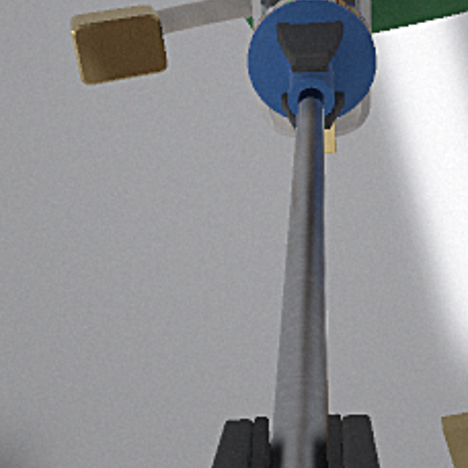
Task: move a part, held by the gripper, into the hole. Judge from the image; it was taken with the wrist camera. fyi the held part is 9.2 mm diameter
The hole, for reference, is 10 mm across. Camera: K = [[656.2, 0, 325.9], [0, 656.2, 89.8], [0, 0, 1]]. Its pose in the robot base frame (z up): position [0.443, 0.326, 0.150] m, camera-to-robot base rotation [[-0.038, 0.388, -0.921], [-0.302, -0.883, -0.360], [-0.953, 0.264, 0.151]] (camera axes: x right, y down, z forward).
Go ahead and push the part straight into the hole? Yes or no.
Yes. It's lined up and straight, so slide it straight in.
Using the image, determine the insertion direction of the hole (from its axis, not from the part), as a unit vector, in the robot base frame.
[-1.00, 0.00, 0.05]
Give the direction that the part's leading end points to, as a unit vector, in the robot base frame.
[-1.00, 0.00, 0.05]
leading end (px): [310, 109]
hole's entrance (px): [311, 100]
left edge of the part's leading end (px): [297, 109]
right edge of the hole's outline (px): [325, 100]
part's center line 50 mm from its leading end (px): [308, 181]
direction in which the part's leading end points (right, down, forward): [-0.01, -0.37, 0.93]
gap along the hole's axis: 0.8 cm
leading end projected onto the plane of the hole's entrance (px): [310, 100]
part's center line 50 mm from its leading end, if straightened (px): [309, 181]
